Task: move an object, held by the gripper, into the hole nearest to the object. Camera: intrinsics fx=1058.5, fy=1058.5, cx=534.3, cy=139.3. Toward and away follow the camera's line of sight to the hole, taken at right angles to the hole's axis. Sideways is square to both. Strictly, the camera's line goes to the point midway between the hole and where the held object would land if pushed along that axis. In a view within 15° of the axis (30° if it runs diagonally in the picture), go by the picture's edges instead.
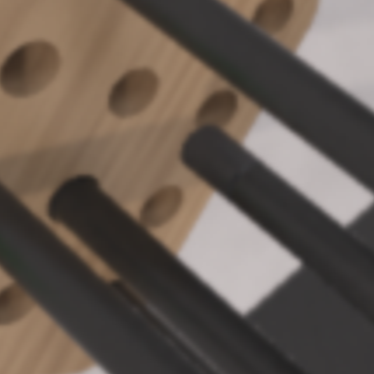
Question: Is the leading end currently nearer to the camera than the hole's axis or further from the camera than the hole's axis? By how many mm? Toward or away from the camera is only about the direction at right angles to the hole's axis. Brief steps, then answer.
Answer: Leading end at (198, 142), hole at (133, 92)
Gap along the axis ≈ 14.3 mm
Pushed straight in, it lands at (147, 102)
Its miss has a component of 16.6 px further from the camera
Scale that way ≈ 3.8 px/mm
Offset = 16.6 / 3.8 = 4.4 mm
Answer: 4.4 mm further
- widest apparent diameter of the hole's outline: 60 px
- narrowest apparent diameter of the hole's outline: 40 px
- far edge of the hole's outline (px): (149, 105)
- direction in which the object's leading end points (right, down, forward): [-0.76, -0.52, 0.39]
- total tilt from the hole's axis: 0°
